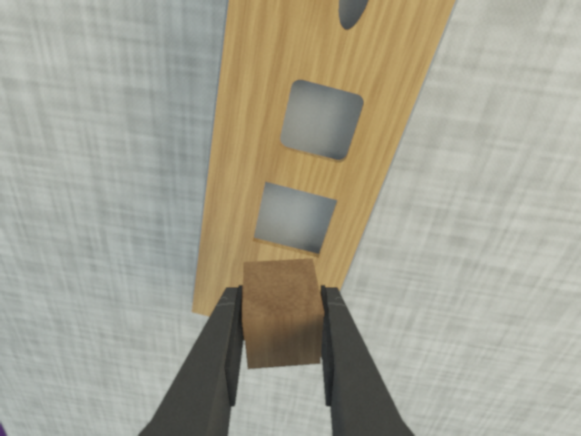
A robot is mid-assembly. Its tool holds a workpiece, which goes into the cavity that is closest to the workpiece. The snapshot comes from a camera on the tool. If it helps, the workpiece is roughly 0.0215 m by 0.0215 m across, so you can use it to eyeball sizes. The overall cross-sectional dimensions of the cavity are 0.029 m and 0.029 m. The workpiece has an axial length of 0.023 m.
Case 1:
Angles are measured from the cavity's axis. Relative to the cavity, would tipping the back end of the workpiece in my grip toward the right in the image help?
No

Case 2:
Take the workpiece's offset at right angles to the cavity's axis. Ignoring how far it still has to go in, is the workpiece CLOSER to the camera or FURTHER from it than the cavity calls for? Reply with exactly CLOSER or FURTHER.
FURTHER

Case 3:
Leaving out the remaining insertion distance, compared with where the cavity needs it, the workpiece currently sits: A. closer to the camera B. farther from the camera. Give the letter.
B

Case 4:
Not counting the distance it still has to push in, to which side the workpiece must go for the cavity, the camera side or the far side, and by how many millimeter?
To the camera side, 1.5 mm.

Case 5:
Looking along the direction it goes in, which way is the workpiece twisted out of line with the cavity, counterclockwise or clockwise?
It's twisted 13° counterclockwise out of line.

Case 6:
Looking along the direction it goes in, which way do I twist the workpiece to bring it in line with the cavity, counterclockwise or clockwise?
Twist it 13° clockwise.

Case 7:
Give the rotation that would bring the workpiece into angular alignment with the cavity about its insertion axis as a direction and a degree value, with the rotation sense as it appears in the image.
clockwise 13 deg
